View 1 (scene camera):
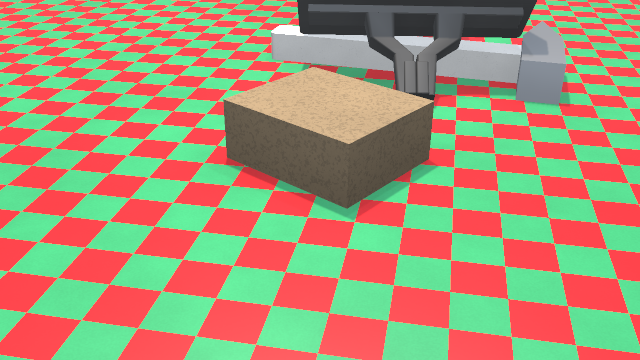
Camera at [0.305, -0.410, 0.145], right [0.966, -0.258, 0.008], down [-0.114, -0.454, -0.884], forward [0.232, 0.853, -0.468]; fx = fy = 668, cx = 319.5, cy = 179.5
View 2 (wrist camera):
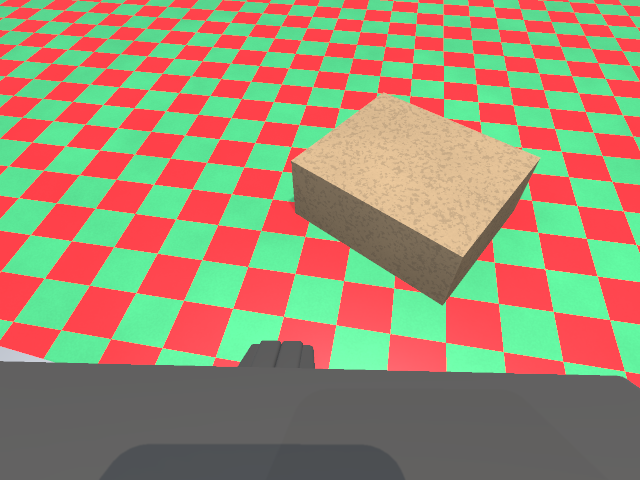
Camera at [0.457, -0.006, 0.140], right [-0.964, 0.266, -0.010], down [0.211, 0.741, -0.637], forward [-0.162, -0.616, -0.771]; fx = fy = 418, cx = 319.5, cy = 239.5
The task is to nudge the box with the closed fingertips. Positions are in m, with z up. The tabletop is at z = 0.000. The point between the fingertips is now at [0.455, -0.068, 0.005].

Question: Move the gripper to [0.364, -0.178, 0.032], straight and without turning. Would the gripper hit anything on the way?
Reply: Yes.

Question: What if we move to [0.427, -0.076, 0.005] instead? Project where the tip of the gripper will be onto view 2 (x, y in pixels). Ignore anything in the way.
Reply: [353, 316]

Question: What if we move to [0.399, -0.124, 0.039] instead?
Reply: [387, 148]

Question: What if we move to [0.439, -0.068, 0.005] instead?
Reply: [327, 345]
